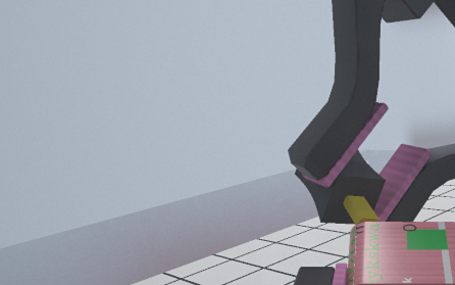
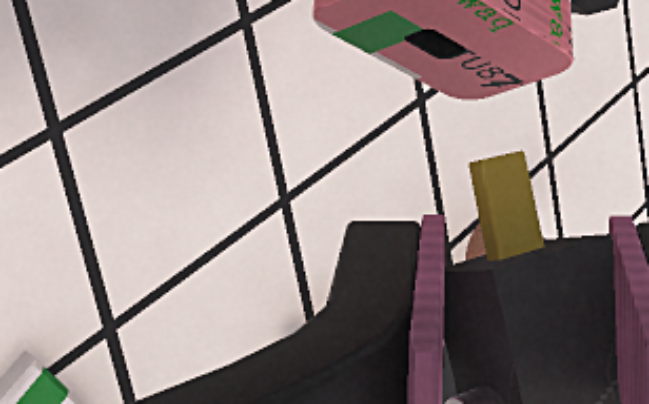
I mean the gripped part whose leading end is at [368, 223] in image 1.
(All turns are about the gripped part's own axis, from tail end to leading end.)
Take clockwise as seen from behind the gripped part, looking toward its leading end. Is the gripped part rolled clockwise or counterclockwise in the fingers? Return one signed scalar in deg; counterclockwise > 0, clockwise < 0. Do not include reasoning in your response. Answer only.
-30.3

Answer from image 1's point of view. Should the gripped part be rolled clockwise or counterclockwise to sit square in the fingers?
clockwise

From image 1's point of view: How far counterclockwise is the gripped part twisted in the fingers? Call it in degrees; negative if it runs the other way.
+30.3

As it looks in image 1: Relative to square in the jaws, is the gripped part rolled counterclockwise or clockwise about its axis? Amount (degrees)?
30.3 degrees counterclockwise

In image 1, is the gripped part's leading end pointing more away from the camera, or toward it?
toward
